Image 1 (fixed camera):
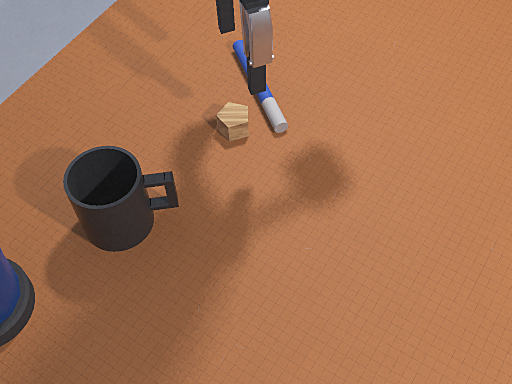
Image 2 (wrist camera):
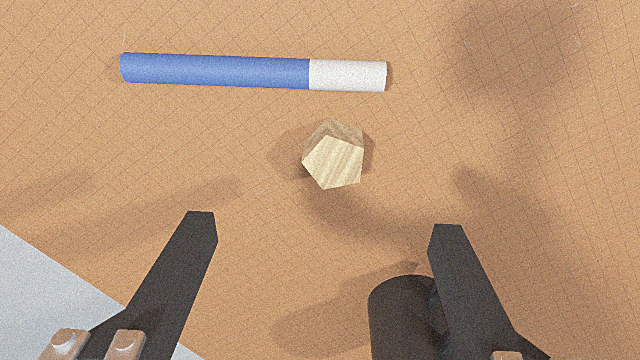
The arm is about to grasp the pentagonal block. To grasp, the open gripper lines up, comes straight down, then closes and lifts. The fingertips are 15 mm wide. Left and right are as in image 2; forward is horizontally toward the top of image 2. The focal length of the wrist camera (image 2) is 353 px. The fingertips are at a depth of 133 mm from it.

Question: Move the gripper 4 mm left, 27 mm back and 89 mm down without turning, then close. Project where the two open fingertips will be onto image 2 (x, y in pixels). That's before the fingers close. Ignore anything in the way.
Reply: [257, 166] and [385, 172]

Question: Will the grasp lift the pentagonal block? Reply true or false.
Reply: true

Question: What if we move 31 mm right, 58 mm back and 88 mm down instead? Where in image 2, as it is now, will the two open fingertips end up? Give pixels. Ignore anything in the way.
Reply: [312, 207] and [432, 213]

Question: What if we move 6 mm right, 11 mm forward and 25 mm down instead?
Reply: [244, 168] and [437, 178]
